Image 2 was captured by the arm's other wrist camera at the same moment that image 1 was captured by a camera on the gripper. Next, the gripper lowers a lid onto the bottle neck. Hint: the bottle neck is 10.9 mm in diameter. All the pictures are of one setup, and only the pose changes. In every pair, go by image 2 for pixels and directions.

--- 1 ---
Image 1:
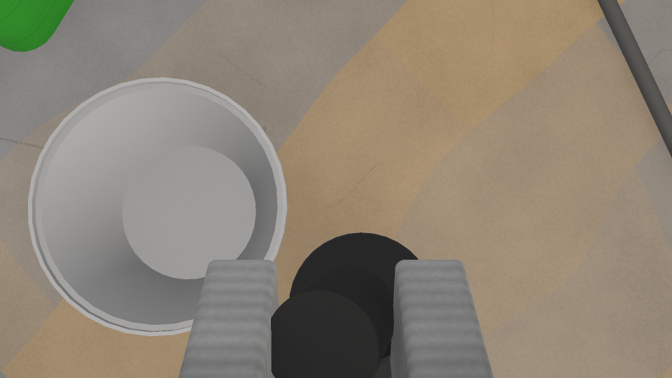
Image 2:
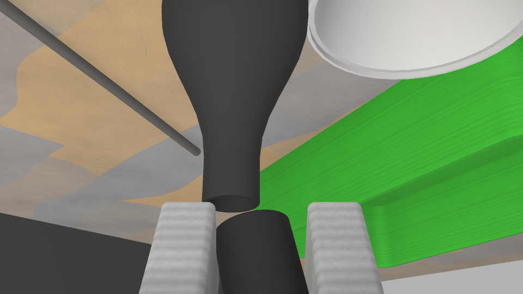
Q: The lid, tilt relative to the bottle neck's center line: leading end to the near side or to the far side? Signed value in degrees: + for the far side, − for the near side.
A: 10

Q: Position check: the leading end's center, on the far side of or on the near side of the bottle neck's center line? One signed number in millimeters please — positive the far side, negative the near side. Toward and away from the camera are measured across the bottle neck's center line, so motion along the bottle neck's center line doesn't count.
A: 3

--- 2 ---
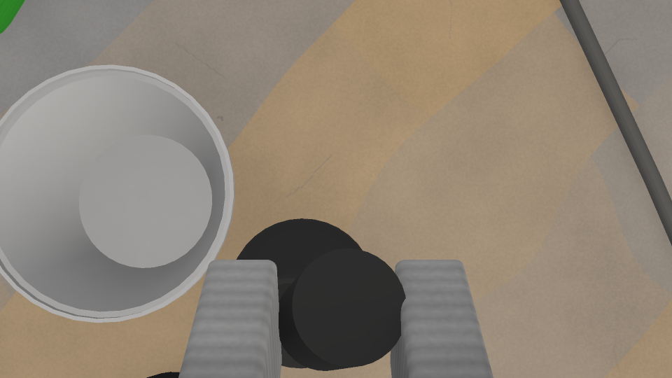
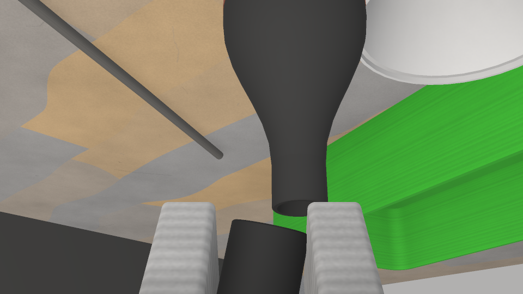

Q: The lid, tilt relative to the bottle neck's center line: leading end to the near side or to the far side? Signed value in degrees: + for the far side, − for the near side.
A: -11

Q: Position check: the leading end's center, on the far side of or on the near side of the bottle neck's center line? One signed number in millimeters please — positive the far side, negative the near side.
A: -1

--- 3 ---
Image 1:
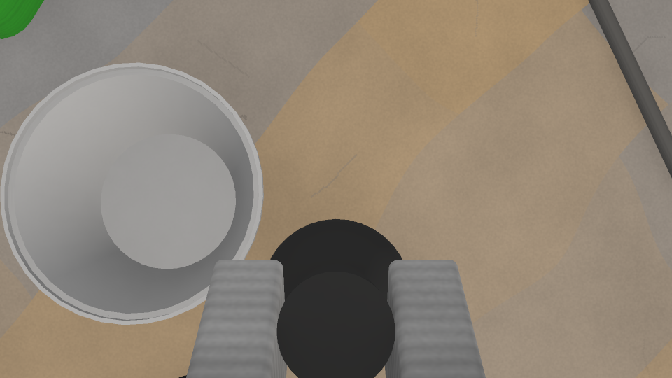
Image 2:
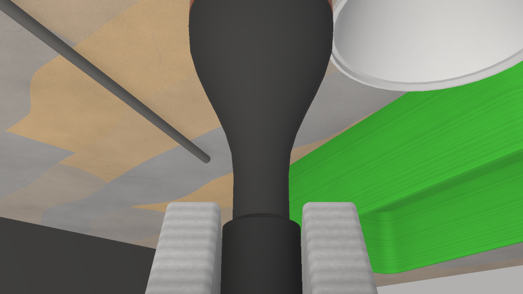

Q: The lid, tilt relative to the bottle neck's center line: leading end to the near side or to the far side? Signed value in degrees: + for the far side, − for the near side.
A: 0

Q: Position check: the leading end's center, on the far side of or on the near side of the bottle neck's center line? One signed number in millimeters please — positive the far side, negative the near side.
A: 0

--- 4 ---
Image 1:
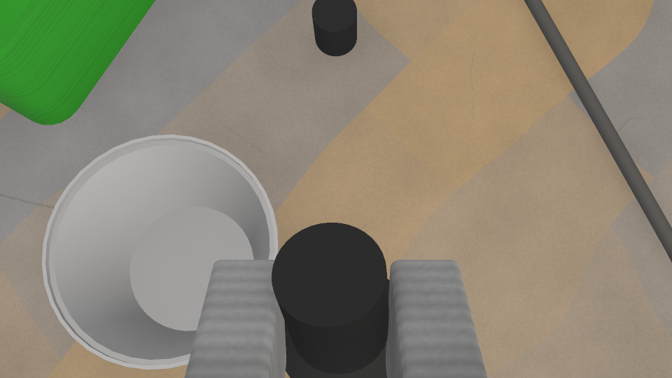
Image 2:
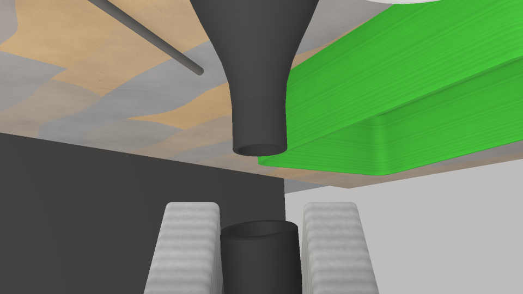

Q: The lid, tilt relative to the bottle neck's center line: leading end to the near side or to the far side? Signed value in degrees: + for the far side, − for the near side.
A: -18

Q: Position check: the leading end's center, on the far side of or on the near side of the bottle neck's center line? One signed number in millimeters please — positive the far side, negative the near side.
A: -3
